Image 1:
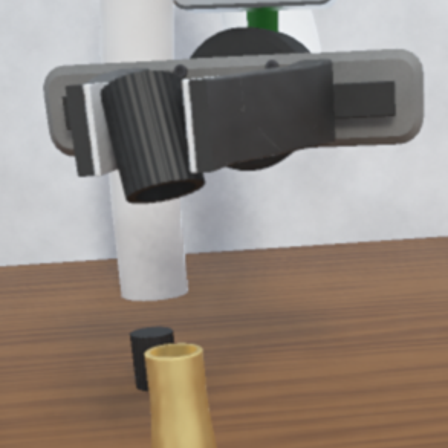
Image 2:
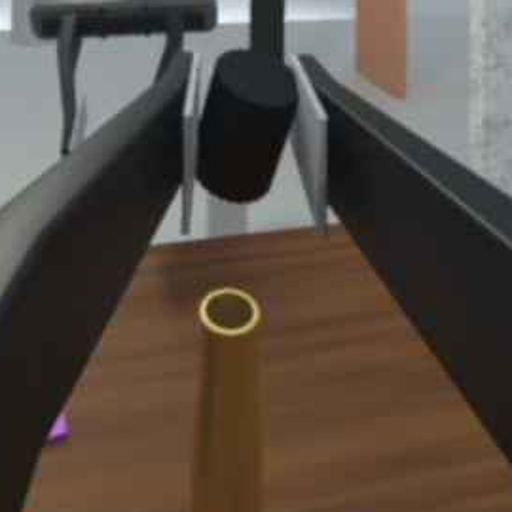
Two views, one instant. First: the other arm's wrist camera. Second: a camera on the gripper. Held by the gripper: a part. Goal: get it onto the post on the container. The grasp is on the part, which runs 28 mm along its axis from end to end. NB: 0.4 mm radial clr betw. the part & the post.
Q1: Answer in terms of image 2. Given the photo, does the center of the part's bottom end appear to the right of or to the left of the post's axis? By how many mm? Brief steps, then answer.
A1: Leading end at (230, 167), post at (229, 310)
Gap along the axis ≈ 41.8 mm
Pushed straight on, it lands at (228, 333)
Its miss has a component of 0.7 px to the left
Scale that way ≈ 3.82 px/mm
Offset = 0.7 / 3.82 = 0.2 mm
Final answer: Left, 0.2 mm

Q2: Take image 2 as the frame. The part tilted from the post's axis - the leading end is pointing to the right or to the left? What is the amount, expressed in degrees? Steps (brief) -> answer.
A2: Leading end at (230, 167)
20 mm back along its center line: (250, 102)
If it were straight, that would be at (232, 88)
The difference has a component of 18.1 px to the right
At about 3.97 px/mm, that's 18.1 / 3.97 = 4.6 mm
Its tail end leans asin(4.6 / 20) = 13° that way, so its leading end points to the left
Final answer: Left, 13°

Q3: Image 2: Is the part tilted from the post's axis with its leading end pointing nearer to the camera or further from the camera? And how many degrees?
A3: Further, 16°

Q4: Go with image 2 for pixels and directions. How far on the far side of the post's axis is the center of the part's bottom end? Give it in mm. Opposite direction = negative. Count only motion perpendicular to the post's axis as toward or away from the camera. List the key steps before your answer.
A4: Image 2: leading end at (230, 167), post at (229, 310)
Image 1: leading end at (165, 191), post at (173, 350)
Let g be the gap along the axis, d the offset away from image 2's camera, and s the offset to the right in image 2
s ≈ -0.2 mm
In image 2 it looks 28.7 mm out along the axis: 0.8 g + 0.6 d = 28.7
In image 1 it looks 42.2 mm out along the axis: 0.97 g - 0.24 d + 0.07 s = 42.2
Solving: g = 41.6 mm, d = -7.7 mm
Final answer: -7.7
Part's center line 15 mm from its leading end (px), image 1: (152, 136)
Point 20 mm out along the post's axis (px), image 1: (166, 278)
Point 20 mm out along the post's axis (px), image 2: (230, 234)
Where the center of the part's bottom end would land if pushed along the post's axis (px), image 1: (181, 343)

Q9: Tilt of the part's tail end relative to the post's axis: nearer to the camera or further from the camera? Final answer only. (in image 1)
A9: Further
